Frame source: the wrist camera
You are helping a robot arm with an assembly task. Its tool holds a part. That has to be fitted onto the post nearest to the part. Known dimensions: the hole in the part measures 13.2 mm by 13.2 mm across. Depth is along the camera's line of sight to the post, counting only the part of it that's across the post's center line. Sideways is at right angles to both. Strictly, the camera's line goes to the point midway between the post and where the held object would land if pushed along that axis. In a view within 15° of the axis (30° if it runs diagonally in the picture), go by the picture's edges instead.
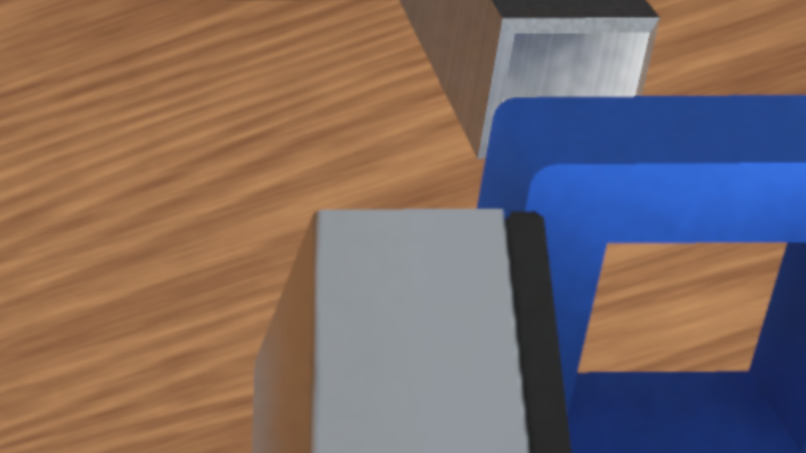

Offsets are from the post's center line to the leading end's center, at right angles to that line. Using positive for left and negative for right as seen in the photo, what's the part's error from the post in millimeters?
+1 mm
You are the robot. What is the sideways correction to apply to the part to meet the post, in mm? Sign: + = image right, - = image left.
+1 mm
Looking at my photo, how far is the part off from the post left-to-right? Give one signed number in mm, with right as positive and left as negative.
-1 mm
